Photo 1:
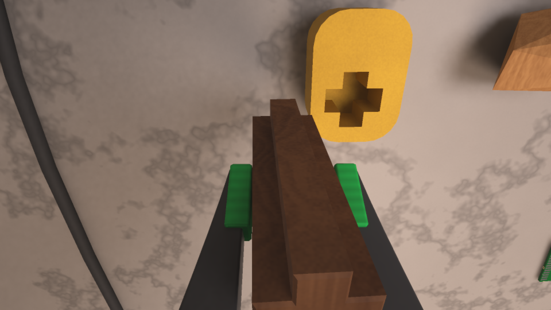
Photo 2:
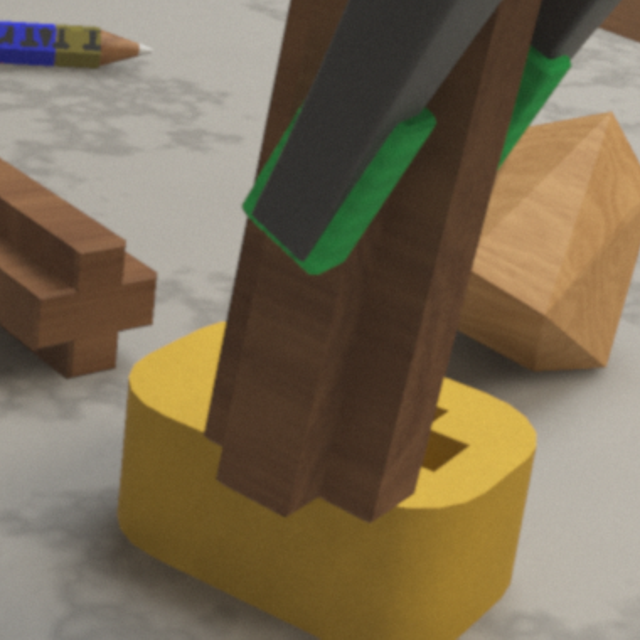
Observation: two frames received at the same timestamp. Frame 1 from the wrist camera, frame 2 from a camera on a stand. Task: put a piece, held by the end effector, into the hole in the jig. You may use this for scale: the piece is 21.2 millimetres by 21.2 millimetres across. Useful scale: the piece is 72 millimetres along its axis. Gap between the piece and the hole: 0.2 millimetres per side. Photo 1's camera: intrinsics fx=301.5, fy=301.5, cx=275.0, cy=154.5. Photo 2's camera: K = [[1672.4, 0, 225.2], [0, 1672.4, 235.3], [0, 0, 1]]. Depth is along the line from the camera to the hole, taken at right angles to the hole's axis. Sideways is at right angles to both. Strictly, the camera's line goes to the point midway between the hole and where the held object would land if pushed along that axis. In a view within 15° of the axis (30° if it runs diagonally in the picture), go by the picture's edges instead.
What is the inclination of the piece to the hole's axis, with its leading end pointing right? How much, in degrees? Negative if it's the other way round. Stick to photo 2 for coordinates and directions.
-5

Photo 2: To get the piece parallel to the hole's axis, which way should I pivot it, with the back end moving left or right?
left

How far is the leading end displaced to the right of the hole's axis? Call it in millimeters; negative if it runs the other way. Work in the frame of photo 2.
-7

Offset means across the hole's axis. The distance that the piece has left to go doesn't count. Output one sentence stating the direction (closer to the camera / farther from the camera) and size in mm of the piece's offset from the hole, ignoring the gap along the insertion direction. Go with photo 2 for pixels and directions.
The piece is 28 mm closer to the camera.

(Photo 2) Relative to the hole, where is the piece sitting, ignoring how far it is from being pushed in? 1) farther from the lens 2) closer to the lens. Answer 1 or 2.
2
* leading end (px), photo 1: (282,126)
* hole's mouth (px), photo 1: (353,100)
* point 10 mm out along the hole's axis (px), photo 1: (360,108)
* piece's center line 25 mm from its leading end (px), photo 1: (289,162)
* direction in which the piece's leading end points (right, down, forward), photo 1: [-0.06, -0.51, 0.86]
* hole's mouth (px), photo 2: (374,427)
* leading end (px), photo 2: (306,469)
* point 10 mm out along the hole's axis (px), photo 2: (385,353)
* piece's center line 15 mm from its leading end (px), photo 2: (335,342)
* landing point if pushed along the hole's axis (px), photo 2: (297,535)
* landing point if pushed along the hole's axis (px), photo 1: (281,118)

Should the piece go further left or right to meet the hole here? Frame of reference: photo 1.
right
